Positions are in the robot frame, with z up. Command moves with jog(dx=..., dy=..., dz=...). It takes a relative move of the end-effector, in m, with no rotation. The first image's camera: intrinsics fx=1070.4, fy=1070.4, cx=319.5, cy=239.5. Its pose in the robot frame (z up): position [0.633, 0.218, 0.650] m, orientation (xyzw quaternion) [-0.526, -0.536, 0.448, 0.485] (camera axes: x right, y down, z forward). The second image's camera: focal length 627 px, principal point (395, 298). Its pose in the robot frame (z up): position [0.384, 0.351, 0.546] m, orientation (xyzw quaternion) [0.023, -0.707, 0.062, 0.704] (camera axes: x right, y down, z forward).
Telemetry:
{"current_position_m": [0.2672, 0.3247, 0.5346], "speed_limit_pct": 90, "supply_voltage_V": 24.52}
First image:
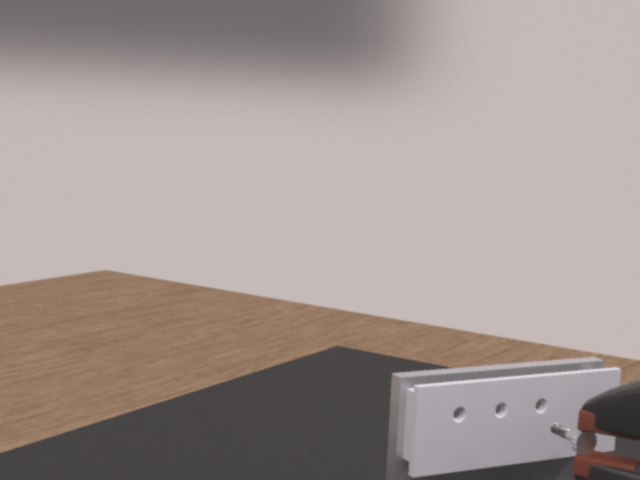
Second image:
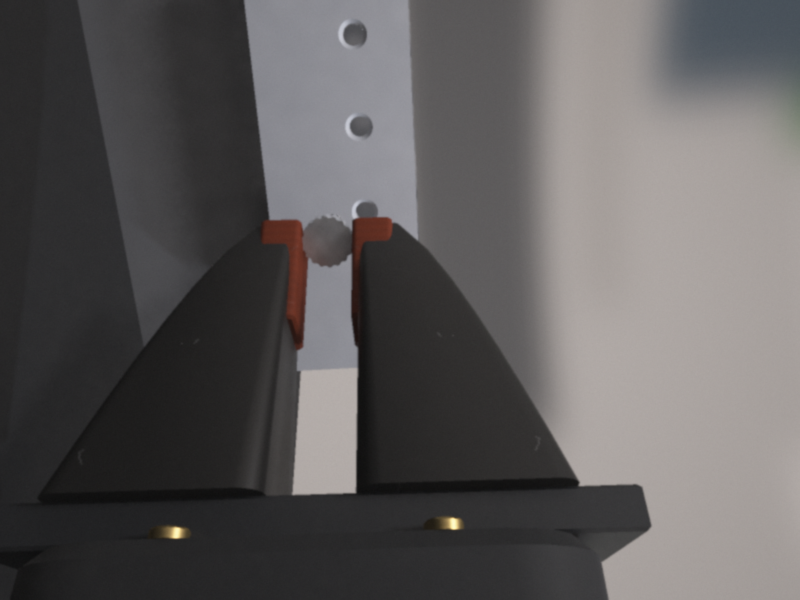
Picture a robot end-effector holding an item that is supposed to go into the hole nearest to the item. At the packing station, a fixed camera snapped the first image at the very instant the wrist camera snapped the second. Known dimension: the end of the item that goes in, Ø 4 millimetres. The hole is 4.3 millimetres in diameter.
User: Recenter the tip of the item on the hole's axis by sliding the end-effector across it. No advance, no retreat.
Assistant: jog(dx=0.0003, dy=-0.0006, dz=0.0062)
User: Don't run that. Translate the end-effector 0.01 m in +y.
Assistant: jog(dx=0.0000, dy=0.0100, dz=0.0000)
